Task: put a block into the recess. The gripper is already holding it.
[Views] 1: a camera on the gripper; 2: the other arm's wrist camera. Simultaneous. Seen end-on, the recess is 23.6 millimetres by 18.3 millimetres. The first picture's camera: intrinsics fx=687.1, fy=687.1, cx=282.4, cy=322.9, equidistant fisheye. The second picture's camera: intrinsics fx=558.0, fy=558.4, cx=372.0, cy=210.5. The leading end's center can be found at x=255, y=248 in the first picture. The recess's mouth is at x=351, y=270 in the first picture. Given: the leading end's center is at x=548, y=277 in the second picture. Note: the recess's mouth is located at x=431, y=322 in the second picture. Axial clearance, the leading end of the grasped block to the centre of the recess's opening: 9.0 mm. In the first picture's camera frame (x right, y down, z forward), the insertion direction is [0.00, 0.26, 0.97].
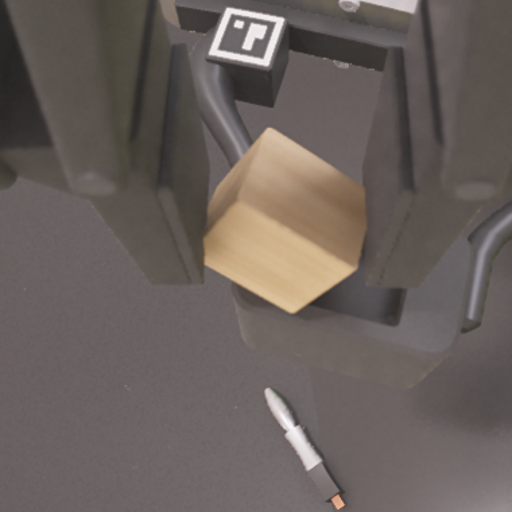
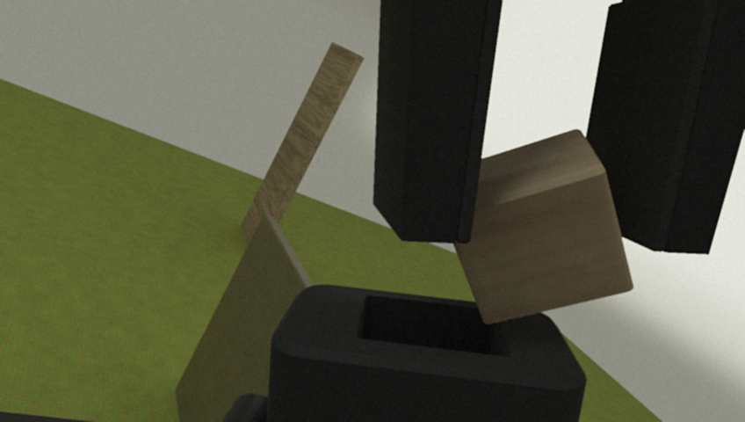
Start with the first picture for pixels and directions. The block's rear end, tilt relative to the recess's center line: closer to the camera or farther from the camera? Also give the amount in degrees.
10° farther
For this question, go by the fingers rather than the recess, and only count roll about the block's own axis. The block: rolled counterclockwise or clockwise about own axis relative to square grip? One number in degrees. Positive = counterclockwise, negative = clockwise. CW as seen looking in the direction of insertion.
-17
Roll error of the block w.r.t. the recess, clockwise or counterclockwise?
Clockwise
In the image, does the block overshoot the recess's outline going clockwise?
Yes.
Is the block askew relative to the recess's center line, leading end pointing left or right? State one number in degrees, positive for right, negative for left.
-28
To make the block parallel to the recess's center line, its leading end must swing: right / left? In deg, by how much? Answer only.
28° right
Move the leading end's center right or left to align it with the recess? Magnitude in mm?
18.8 mm right
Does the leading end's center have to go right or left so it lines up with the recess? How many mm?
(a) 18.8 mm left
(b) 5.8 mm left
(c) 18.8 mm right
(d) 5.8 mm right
c
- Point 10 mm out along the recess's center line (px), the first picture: x=356, y=252
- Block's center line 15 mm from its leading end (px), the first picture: x=295, y=211
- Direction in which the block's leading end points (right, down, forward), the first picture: [-0.49, 0.33, 0.81]
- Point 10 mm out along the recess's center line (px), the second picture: x=438, y=265
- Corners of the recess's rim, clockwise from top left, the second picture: x=366, y=294, x=496, y=310, x=512, y=357, x=354, y=338
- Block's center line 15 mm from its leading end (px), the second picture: x=524, y=200
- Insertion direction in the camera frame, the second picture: [-0.09, 0.97, 0.22]
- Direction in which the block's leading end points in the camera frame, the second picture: [0.38, 0.84, 0.39]
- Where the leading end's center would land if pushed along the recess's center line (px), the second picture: x=539, y=327
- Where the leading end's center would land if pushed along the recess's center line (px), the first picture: x=256, y=264
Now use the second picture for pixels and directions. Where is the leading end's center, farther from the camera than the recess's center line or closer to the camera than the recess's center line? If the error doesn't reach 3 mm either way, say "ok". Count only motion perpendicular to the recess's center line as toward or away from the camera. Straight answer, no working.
Farther
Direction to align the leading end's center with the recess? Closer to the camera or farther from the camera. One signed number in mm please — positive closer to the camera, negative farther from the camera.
6.8
